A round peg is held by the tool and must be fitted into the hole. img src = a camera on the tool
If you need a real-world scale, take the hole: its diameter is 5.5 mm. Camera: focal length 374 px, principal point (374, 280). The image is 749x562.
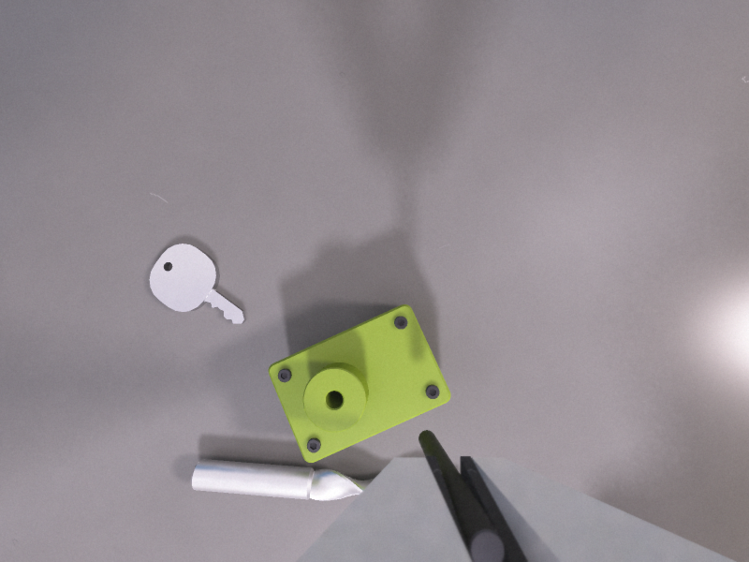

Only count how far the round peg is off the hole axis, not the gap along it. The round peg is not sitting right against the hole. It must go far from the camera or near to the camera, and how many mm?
Near to the camera, by 4.5 mm.

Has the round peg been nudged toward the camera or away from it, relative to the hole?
Away from it

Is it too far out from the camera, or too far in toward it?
Too far out from the camera, 4.5 mm.

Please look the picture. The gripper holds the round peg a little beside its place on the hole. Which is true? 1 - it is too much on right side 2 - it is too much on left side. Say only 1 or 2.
1

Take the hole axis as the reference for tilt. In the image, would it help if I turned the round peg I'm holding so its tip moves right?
Yes

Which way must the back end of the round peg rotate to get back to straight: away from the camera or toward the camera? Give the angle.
Away from the camera, 5°
